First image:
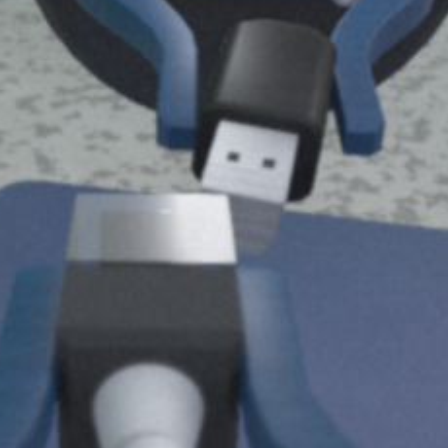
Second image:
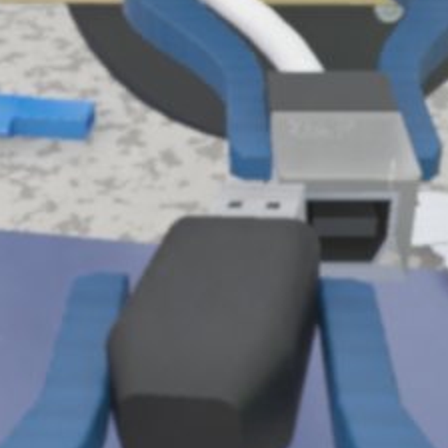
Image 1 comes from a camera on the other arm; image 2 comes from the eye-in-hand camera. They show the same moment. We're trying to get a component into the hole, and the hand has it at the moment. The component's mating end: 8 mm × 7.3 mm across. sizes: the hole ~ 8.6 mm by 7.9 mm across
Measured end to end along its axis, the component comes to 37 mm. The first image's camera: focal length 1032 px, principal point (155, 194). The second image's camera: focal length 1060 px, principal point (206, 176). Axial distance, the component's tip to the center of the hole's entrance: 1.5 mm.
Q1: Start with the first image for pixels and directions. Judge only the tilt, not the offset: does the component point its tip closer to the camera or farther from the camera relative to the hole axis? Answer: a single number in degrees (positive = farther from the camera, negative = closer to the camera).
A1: 9

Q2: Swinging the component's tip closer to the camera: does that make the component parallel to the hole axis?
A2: Yes

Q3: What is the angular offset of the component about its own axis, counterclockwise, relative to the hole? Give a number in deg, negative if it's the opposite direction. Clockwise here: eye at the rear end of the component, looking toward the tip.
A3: 5

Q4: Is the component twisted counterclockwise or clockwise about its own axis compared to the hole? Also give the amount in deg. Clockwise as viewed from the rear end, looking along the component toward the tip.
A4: Counterclockwise, 5°

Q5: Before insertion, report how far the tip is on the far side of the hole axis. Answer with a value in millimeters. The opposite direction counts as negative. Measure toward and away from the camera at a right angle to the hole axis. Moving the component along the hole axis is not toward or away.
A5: -1.9

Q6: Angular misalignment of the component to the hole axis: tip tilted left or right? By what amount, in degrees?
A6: Left, 13°

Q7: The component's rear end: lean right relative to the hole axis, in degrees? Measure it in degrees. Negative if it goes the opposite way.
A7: 13
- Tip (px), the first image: (237, 223)
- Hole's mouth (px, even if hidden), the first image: (150, 254)
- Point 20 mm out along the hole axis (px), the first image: (152, 168)
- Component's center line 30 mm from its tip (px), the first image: (275, 74)
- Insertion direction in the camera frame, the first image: [0.00, 0.43, -0.90]
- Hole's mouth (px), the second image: (345, 231)
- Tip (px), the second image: (264, 217)
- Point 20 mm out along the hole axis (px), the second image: (373, 367)
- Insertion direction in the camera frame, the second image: [-0.01, -0.53, 0.85]
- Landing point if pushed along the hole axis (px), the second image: (264, 208)
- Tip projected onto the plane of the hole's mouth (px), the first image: (238, 231)

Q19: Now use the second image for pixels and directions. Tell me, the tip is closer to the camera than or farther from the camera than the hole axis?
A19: Closer

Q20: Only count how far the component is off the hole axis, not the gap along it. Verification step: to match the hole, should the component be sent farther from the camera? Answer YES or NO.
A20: YES
